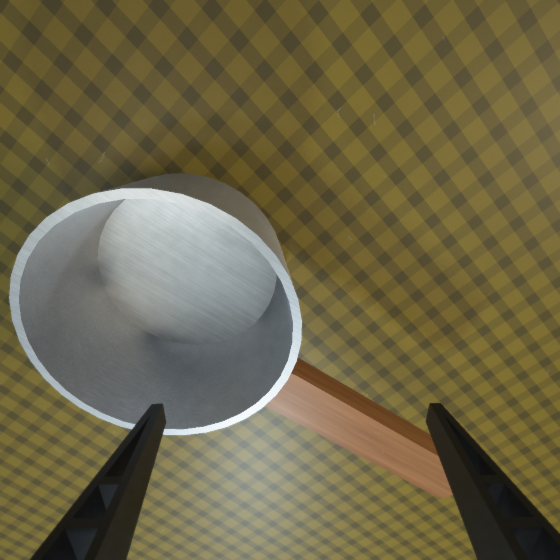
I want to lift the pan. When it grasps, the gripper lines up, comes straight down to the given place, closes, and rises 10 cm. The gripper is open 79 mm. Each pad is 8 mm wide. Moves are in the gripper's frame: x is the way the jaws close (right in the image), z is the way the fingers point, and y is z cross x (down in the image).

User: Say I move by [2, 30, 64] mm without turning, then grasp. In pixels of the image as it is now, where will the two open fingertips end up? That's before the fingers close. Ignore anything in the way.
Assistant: [211, 361] and [376, 360]

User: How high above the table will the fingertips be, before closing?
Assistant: 38 mm

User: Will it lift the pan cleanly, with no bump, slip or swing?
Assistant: No
